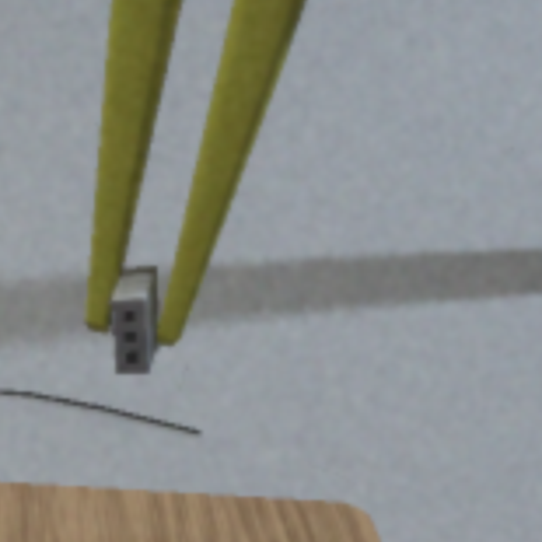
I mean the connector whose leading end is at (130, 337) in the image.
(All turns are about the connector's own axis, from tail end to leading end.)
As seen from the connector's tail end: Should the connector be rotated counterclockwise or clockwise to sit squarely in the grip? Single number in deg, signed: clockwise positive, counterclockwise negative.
-14

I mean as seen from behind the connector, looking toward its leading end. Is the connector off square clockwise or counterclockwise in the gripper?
clockwise

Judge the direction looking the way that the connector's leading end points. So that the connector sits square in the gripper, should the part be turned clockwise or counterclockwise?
counterclockwise

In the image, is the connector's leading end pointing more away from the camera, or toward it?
toward

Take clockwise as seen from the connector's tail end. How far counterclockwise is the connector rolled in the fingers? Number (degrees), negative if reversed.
-14
